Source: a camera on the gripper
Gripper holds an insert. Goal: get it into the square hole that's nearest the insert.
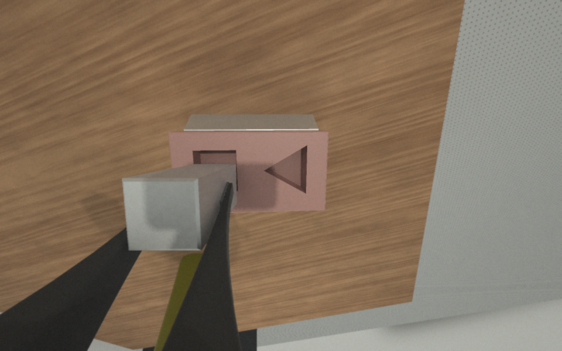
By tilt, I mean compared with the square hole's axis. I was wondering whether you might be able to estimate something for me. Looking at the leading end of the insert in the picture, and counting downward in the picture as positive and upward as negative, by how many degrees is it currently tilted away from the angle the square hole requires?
+6°
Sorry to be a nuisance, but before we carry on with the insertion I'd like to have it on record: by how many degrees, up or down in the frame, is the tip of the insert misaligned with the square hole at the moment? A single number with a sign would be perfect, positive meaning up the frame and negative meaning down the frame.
-6°
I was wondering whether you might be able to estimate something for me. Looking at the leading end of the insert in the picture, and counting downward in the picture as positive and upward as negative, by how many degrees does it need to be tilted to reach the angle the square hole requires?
-6°
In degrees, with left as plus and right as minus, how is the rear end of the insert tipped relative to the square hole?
+4°
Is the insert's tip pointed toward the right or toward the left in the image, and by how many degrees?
Toward the right, 4°
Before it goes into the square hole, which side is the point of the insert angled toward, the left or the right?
It's angled toward the right.
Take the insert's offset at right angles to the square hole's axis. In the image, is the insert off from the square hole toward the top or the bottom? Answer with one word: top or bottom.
bottom
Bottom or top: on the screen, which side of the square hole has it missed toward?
bottom
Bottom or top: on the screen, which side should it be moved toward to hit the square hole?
top
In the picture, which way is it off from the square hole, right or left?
right
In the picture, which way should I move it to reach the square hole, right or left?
left
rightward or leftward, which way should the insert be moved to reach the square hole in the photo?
leftward
